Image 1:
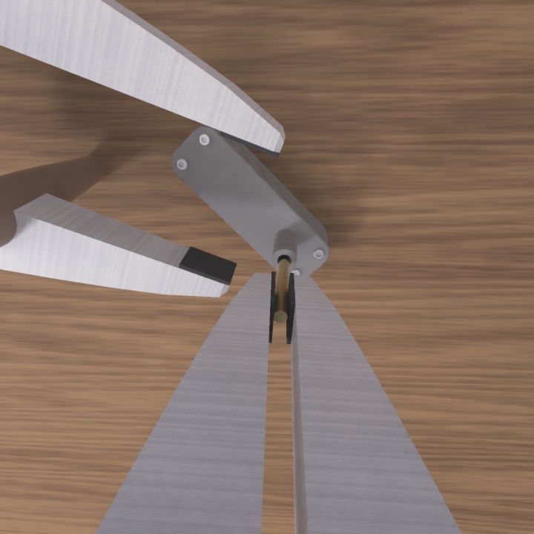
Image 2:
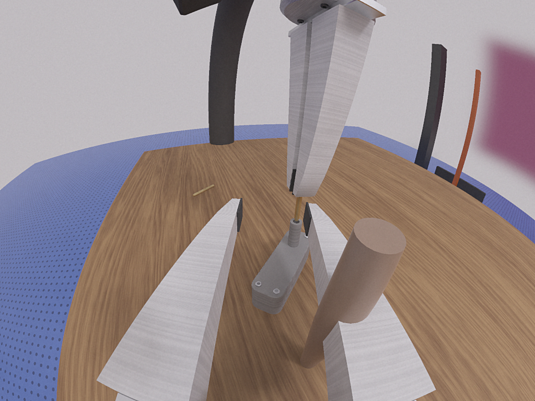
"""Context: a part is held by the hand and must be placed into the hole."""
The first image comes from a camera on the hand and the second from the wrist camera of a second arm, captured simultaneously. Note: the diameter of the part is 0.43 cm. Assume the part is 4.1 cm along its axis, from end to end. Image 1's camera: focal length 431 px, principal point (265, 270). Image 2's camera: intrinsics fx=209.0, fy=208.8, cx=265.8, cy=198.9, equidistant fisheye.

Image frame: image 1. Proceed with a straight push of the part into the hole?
Yes. It's lined up and straight, so guide it straight in.
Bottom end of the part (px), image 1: (284, 262)
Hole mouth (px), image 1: (284, 261)
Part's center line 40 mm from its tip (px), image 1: (280, 315)
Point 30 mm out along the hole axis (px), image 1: (281, 297)
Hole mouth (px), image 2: (296, 221)
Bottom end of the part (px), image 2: (296, 220)
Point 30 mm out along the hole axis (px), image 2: (300, 188)
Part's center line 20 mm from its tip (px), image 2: (299, 198)
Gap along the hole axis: 1.1 mm
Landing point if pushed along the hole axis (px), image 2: (296, 221)
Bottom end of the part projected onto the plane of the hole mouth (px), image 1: (284, 261)
